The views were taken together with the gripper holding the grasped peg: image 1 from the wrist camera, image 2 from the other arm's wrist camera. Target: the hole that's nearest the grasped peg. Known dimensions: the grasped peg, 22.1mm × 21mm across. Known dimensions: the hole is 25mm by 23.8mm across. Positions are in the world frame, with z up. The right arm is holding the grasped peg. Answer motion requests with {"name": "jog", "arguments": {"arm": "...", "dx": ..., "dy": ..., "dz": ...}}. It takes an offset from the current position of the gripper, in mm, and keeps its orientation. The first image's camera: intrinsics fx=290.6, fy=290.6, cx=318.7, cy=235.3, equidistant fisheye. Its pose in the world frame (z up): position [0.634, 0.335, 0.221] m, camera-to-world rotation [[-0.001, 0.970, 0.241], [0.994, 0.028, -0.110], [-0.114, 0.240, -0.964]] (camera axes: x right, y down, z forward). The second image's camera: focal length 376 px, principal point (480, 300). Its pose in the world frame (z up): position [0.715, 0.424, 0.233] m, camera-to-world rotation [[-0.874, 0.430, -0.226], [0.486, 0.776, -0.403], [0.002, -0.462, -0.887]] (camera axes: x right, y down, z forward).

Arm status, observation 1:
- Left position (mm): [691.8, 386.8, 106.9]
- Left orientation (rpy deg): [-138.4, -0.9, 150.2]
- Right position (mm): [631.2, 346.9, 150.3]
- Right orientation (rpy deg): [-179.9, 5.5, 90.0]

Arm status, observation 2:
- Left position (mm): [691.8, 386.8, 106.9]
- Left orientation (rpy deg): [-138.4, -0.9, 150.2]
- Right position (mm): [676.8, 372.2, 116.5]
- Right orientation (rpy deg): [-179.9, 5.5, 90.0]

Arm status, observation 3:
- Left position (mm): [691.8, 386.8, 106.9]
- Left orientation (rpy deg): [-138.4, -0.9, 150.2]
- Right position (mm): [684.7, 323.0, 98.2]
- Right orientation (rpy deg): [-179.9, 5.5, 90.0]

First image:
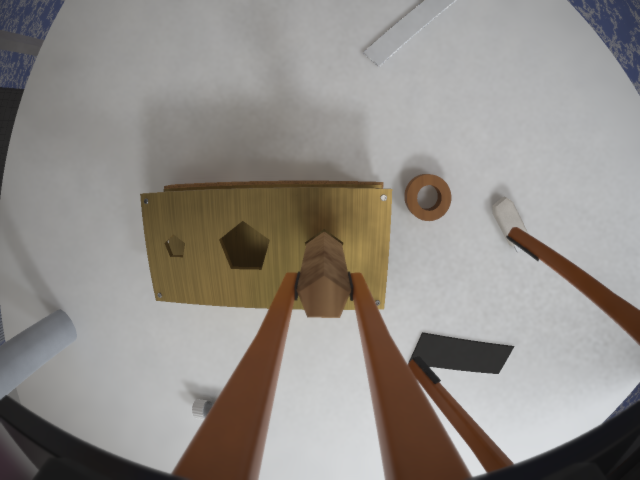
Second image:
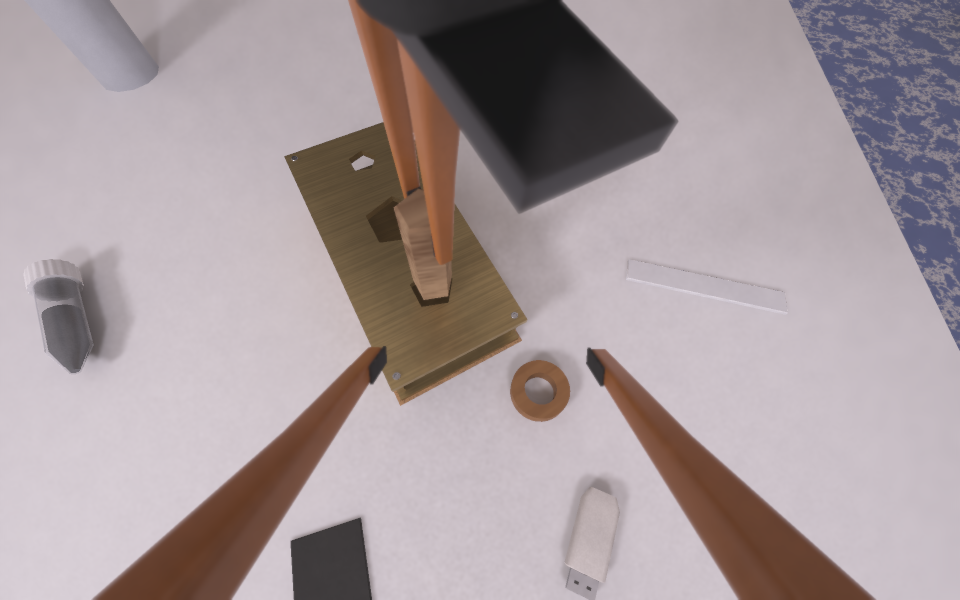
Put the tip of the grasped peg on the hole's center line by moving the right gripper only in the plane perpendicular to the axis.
{"name": "jog", "arguments": {"arm": "right", "dx": 1.2, "dy": 0.0, "dz": 0.0}}

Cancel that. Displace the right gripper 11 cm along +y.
{"name": "jog", "arguments": {"arm": "right", "dx": 0.0, "dy": 110.0, "dz": 0.0}}

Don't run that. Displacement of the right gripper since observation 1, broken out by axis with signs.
[53.5, -23.9, -52.1]
